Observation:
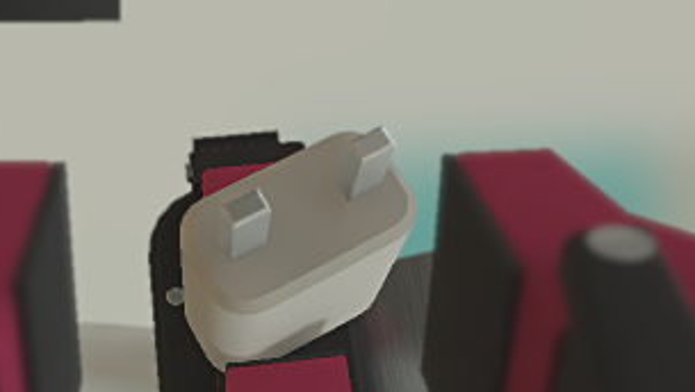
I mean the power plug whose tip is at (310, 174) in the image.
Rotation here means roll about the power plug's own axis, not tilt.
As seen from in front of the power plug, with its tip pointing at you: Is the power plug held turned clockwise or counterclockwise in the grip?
Counterclockwise
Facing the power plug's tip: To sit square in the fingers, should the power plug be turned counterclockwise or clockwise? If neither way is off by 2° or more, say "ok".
Clockwise
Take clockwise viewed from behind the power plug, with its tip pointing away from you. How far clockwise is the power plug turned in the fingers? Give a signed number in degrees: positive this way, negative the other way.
22
